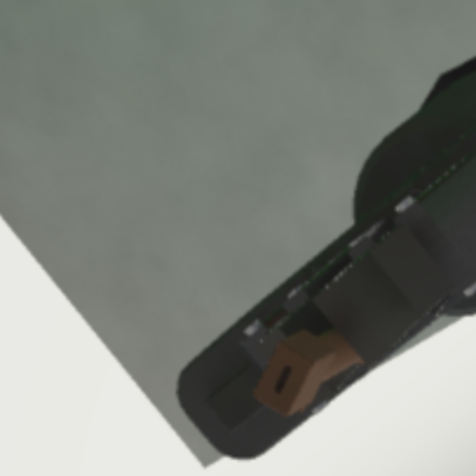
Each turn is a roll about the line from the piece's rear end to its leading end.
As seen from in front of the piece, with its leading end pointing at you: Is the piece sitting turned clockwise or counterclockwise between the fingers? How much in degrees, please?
Counterclockwise, 23.0°
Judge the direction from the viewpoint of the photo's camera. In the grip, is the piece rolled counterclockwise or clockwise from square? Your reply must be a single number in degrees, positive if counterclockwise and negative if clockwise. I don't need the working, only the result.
23.0
